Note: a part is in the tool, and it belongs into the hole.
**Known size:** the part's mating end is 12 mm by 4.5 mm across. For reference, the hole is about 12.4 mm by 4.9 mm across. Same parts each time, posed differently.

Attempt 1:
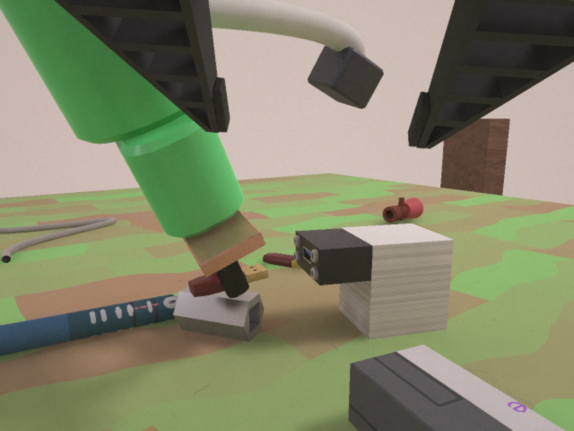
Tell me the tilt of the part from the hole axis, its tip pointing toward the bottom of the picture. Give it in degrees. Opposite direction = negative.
-9.1
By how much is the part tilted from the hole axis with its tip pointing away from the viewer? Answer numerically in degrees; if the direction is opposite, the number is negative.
+6.5
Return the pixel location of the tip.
(263, 270)

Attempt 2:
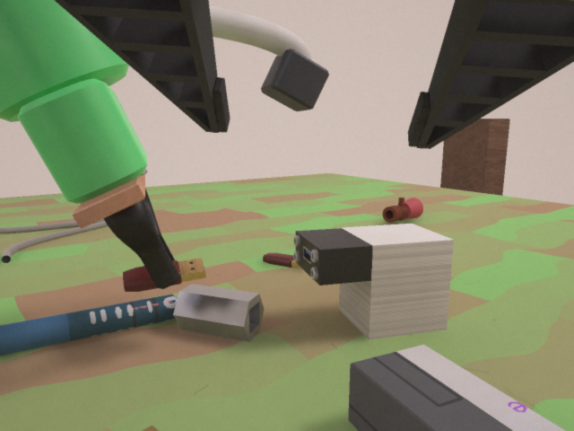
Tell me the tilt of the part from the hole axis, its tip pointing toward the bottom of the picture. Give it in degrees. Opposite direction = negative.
-5.8
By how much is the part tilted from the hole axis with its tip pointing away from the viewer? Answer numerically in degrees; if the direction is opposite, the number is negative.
-0.8
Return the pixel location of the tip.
(203, 267)

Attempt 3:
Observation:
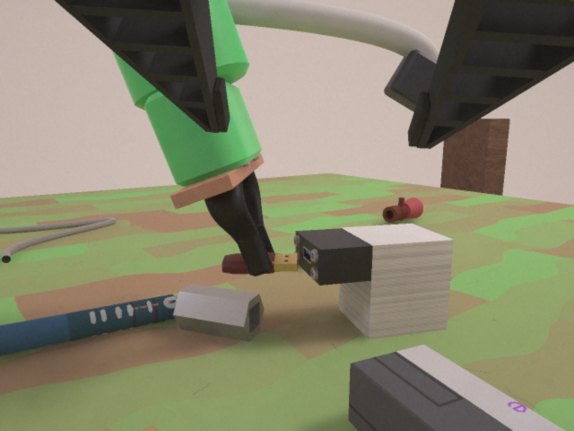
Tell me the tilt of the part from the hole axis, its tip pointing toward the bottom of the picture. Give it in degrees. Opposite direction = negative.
+3.1
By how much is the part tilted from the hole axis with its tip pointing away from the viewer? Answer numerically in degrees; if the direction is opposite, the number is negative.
-18.6
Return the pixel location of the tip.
(297, 262)

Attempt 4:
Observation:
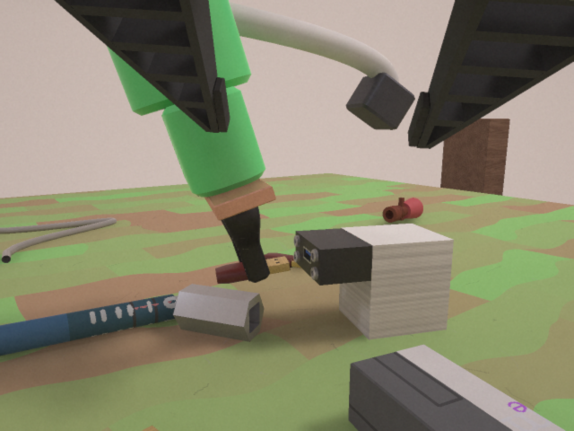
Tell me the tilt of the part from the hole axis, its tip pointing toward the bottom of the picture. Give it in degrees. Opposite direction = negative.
-5.5
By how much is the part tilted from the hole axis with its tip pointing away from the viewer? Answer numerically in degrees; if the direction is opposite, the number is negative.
-6.7
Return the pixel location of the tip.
(287, 263)

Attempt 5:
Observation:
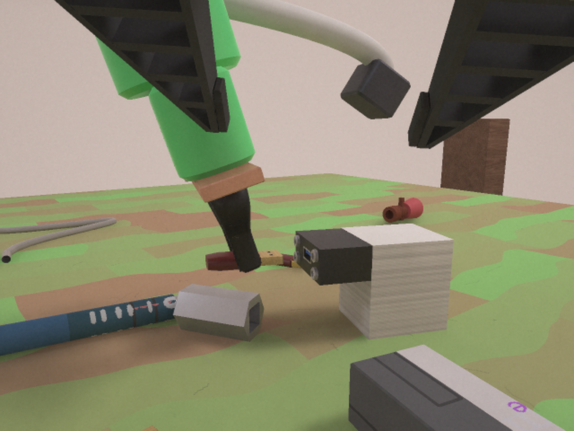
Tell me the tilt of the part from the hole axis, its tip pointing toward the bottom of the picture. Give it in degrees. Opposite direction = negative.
0.0
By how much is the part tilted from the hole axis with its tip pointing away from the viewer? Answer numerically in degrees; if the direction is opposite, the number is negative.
0.0
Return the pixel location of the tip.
(280, 256)

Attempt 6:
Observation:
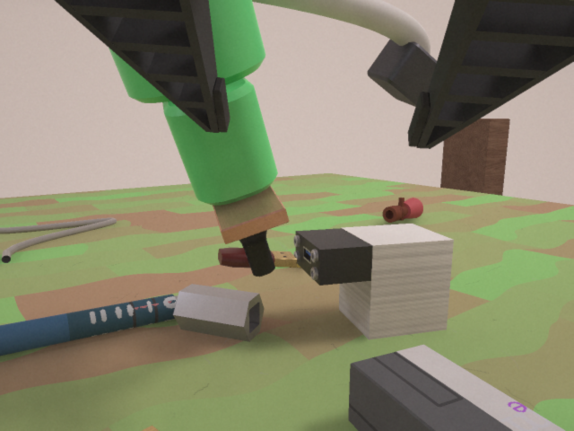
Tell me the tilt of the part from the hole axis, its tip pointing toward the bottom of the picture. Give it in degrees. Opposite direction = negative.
+6.1
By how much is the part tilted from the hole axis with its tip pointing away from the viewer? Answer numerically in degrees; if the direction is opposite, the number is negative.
+2.7
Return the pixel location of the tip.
(293, 259)

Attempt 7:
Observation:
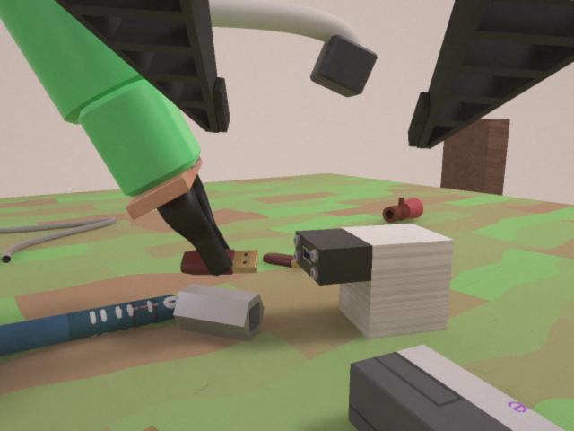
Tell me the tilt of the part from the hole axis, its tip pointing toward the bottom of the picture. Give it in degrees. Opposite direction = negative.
+3.7
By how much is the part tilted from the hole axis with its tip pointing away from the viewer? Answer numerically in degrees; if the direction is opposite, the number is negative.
-19.8
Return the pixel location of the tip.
(256, 261)

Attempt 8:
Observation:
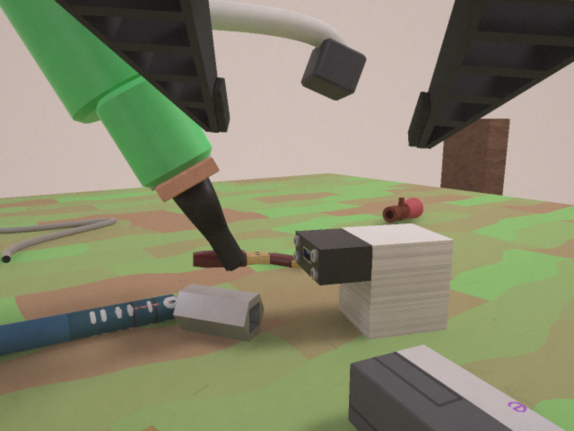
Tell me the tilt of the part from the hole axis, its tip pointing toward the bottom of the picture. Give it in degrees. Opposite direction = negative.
+3.0
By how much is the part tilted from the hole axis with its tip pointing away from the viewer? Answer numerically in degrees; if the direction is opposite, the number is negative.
-2.3
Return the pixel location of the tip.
(268, 257)
